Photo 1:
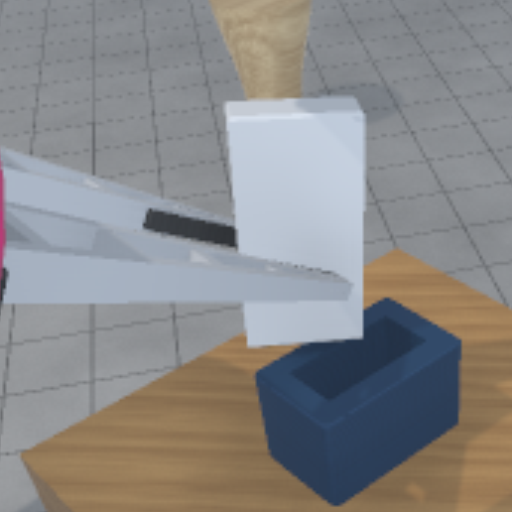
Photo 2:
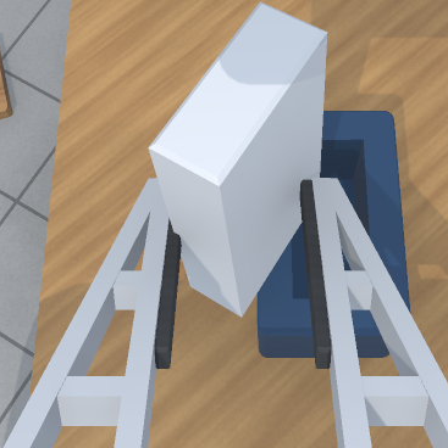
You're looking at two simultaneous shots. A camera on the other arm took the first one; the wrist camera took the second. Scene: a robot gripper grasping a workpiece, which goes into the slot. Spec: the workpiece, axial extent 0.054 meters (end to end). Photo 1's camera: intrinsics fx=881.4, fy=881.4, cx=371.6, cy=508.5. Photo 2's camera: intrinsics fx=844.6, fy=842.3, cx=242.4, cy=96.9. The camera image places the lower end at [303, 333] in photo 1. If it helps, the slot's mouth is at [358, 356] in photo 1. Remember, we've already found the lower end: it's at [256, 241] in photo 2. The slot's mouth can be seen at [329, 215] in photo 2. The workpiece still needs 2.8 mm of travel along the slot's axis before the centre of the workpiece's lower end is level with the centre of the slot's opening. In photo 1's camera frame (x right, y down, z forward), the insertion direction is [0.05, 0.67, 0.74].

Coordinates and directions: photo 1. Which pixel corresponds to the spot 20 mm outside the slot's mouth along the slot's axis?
[353, 287]

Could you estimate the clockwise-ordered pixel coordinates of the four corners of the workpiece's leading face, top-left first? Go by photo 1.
[247, 327], [352, 319], [359, 338], [250, 347]

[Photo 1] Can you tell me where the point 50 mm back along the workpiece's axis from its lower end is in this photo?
[294, 127]

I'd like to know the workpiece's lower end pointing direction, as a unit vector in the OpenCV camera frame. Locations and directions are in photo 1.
[-0.02, 0.75, 0.67]

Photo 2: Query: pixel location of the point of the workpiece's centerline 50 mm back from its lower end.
[242, 101]

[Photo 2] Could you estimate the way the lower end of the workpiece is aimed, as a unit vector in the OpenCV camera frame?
[0.05, 0.54, 0.84]

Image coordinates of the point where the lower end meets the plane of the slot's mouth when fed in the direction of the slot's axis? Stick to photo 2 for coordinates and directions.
[256, 245]

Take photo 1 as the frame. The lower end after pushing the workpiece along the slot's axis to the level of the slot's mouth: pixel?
[304, 342]

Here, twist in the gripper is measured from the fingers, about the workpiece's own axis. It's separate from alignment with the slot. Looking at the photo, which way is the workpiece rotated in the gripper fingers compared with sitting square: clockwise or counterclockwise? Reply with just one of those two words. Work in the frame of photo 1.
clockwise

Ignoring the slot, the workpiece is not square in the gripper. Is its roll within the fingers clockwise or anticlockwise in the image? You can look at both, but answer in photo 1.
Clockwise

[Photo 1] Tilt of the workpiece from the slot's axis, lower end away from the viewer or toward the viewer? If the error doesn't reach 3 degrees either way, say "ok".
toward

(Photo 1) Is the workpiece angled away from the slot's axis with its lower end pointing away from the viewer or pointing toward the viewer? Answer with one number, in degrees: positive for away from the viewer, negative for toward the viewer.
-5

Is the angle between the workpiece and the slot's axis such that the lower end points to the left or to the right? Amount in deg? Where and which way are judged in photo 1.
left, 4 degrees

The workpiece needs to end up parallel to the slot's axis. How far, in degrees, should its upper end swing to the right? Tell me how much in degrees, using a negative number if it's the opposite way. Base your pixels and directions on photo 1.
-4

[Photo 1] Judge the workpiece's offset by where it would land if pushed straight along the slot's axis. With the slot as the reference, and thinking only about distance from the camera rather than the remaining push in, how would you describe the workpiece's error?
Further from the camera than the target

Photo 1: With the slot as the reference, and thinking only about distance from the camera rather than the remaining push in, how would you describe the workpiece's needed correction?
Closer to the camera

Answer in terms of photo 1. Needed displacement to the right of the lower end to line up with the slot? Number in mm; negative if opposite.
13.2

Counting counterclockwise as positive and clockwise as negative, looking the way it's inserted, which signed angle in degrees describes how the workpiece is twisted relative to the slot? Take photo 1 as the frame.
-32°

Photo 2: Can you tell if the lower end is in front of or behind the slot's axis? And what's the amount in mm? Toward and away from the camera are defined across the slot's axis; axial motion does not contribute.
in front, 7.6 mm

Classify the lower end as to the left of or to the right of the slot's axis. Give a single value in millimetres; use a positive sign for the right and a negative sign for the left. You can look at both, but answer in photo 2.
-13.5

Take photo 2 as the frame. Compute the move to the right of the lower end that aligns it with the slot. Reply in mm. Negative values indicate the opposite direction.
13.5
